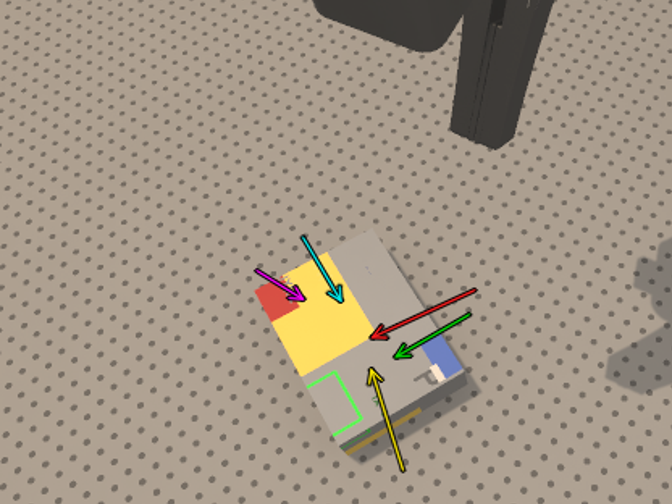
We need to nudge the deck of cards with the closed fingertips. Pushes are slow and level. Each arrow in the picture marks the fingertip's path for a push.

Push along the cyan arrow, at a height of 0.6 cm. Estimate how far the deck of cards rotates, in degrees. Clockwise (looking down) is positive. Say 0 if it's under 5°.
0
